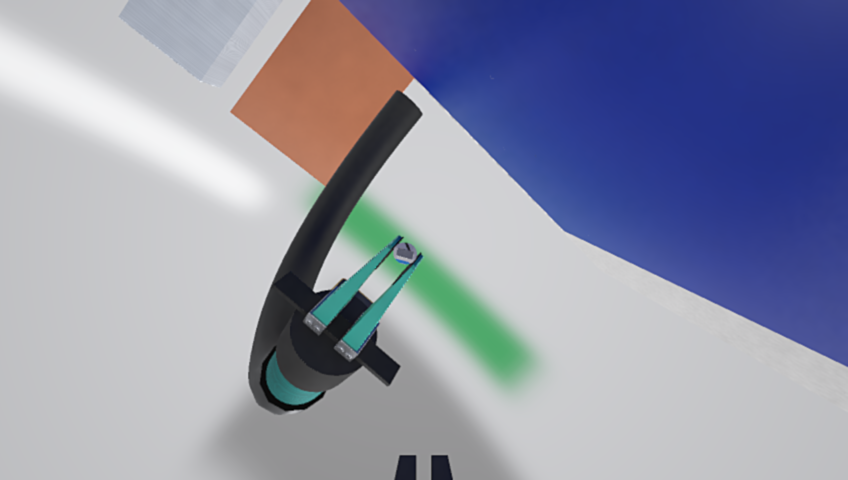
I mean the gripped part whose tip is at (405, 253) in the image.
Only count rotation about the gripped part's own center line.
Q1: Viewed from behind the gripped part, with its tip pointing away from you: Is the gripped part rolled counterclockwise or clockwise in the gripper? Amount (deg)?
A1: Clockwise, 26.4 degrees
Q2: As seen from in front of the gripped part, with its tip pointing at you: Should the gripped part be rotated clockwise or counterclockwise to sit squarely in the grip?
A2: Clockwise
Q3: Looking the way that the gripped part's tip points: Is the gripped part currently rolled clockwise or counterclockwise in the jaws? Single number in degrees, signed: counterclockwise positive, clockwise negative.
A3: -26.4
